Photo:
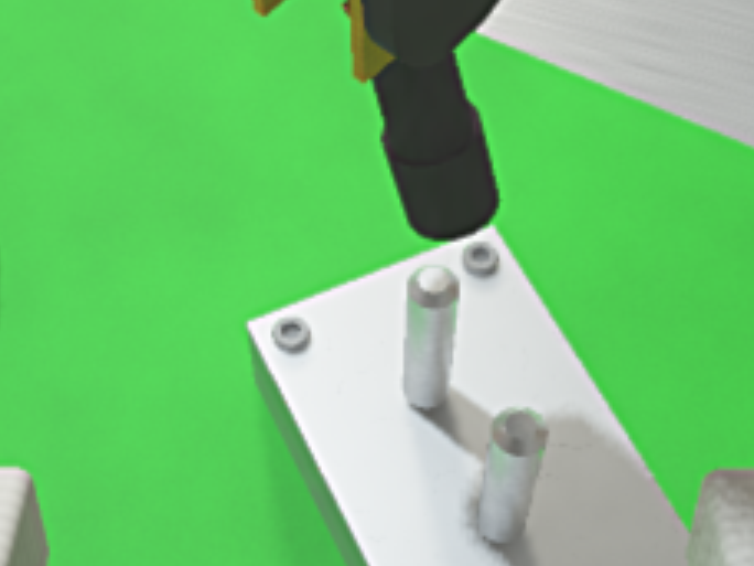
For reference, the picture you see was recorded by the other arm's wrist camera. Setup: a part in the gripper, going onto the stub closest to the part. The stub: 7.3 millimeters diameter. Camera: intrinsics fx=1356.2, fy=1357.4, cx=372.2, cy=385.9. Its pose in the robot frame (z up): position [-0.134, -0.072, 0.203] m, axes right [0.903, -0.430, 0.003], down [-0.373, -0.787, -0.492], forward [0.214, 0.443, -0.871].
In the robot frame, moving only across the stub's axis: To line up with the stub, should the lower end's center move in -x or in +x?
-x
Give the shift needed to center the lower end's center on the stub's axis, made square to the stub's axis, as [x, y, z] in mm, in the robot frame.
[-2.4, -0.8, 0.0]
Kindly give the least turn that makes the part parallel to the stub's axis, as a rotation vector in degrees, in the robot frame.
[12, 10, 0]
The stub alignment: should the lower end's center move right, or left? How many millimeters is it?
left, 1.7 mm
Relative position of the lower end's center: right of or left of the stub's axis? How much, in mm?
right, 1.7 mm
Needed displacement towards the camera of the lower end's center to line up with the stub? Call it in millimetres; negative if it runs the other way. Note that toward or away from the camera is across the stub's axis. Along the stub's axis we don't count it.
1.9
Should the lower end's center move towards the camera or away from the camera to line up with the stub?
towards
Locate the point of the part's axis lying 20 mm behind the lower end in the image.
(419, 89)
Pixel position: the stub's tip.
(433, 279)
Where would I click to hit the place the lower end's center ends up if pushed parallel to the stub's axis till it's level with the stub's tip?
(447, 269)
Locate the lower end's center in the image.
(452, 207)
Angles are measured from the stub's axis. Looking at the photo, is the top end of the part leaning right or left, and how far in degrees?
Left, 15°
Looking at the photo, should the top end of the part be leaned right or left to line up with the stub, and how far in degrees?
Right, 15°
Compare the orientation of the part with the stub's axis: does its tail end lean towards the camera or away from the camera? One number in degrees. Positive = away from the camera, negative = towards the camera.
5
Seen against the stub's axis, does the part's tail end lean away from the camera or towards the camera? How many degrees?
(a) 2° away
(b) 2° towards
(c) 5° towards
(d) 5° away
d
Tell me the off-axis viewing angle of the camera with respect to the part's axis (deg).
44°
